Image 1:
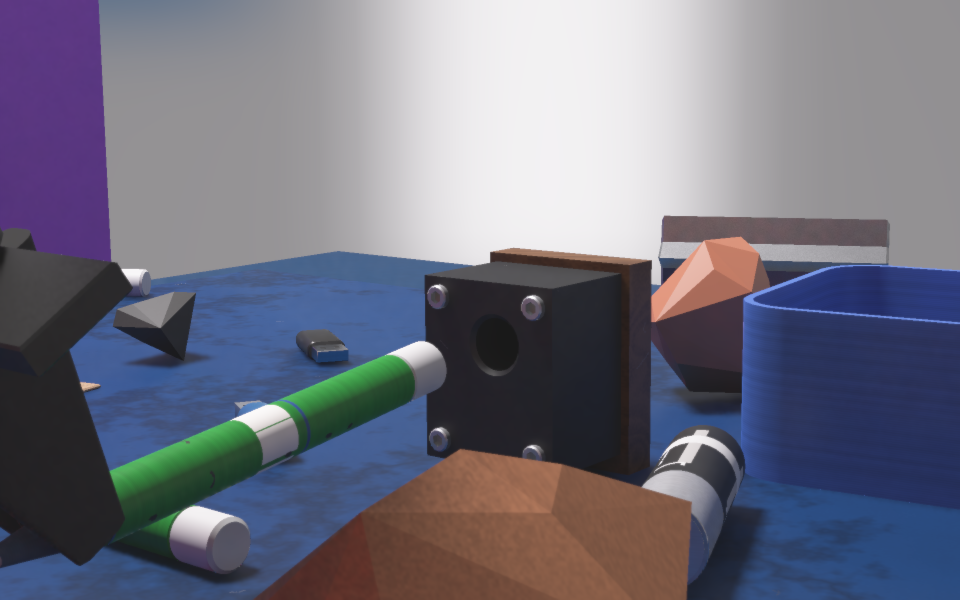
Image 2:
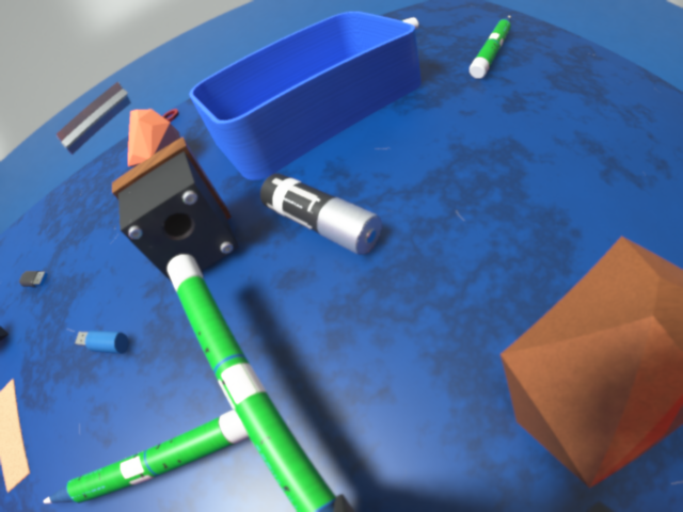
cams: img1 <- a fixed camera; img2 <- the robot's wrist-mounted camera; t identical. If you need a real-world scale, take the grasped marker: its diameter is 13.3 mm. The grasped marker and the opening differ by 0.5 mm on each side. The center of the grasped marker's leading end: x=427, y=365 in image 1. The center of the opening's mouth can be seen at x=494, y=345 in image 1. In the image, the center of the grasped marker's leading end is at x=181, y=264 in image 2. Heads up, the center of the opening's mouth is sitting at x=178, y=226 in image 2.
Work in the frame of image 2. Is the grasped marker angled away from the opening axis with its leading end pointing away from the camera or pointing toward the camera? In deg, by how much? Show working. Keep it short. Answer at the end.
If it were straight, the grasped marker would be seen about 44° from end-on
It's seen about 47° from end-on
Its back end leans 47 - 44 = 3° away from the camera, so its leading end points toward the camera
Final answer: 3° toward

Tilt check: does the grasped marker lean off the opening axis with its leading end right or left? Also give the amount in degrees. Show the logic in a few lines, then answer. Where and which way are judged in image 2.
Leading end at x=181, y=264
50 mm back along its center line: x=223, y=352
If it were straight, that would be at x=208, y=354
The difference has a component of 15.0 px right
At about 2.61 px/mm, that's 15.0 / 2.61 = 5.7 mm
Its back end leans asin(5.7 / 50) = 7° that way, so its leading end points left
Final answer: 7° left

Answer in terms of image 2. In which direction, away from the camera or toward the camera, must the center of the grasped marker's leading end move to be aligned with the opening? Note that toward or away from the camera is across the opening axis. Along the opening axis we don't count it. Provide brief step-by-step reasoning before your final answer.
Image 2: leading end at x=181, y=264, opening at x=178, y=226
Image 1: leading end at x=427, y=365, opening at x=494, y=345
Let g be the gap along the axis, d the offset away from image 2's camera, and s the offset to the right in image 2
s ≈ -3.4 mm
In image 2 it looks 16.8 mm out along the axis: 0.62 g + 0.78 d + 0.01 s = 16.8
In image 1 it looks 0.8 mm across the axis (down is positive): 0.78 d + 0.62 s = 0.8
Solving: g = 22.5 mm, d = 3.7 mm
Final answer: toward
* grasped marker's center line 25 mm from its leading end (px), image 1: x=369, y=391
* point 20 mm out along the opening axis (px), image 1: x=446, y=357
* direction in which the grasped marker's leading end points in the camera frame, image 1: [0.54, -0.22, 0.81]
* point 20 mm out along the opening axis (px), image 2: x=185, y=253
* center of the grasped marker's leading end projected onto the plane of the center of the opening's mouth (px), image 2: x=173, y=234
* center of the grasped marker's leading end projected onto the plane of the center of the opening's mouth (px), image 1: x=480, y=351
